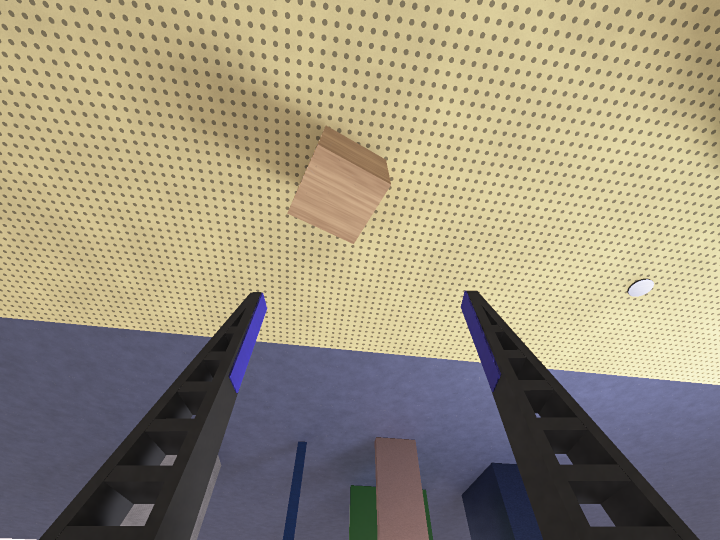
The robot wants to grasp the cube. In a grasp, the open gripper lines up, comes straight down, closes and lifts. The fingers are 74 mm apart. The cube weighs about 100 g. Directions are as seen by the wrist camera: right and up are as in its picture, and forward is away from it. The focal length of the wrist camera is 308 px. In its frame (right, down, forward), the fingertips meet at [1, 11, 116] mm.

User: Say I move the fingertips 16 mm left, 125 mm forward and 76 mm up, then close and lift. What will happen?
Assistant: It's held firmly, and lifts cleanly.

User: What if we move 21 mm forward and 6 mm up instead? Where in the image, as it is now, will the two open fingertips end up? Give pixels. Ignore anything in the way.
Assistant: [279, 281] and [446, 280]

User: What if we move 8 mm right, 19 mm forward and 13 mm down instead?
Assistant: [296, 325] and [465, 324]

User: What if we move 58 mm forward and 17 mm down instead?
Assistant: [296, 320] and [428, 319]

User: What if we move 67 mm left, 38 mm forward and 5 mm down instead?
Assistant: [154, 302] and [301, 301]

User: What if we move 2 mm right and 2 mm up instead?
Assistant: [269, 294] and [466, 293]

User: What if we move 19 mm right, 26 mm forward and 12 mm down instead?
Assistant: [323, 320] and [484, 319]

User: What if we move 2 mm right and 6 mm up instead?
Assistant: [269, 285] and [466, 283]
